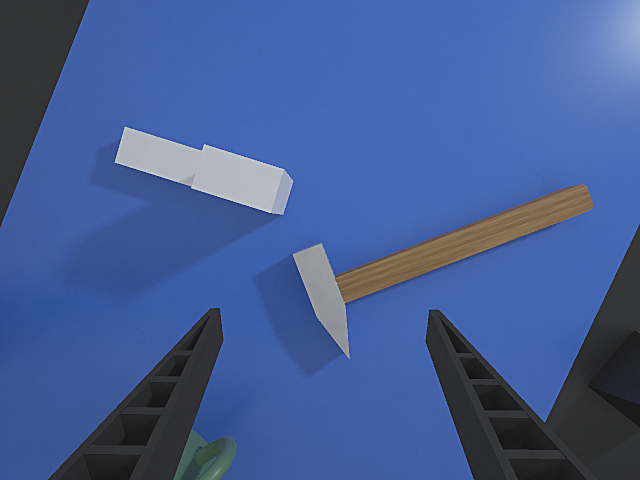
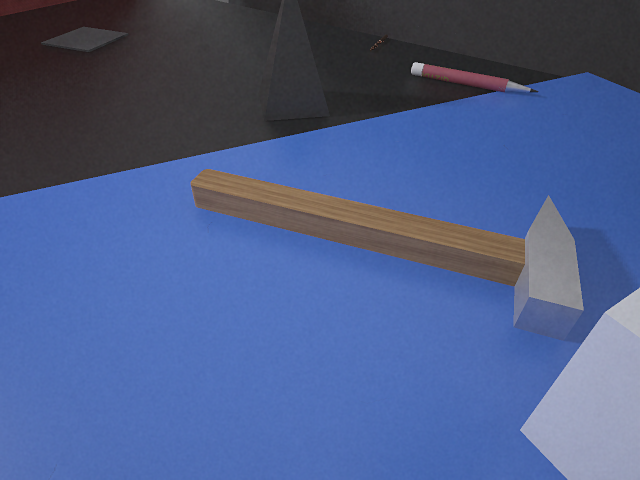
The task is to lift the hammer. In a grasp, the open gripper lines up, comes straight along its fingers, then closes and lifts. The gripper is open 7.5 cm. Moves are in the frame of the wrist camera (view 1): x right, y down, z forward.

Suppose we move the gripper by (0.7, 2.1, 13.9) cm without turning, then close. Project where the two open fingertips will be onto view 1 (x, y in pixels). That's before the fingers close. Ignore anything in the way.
(279, 312) and (385, 313)

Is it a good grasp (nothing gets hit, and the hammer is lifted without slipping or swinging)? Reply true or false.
true

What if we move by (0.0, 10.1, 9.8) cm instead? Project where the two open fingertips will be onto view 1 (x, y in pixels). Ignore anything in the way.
(260, 457) and (384, 458)

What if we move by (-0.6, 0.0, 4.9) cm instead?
(233, 303) and (387, 304)

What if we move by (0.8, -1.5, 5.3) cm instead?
(264, 272) and (416, 272)

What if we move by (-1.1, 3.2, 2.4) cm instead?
(208, 386) and (385, 388)

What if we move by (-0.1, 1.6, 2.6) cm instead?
(233, 348) and (408, 349)

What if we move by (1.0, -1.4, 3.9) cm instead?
(263, 275) and (426, 276)

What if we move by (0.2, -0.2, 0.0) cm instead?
(228, 320) and (433, 321)

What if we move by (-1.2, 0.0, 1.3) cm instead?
(200, 317) and (389, 318)
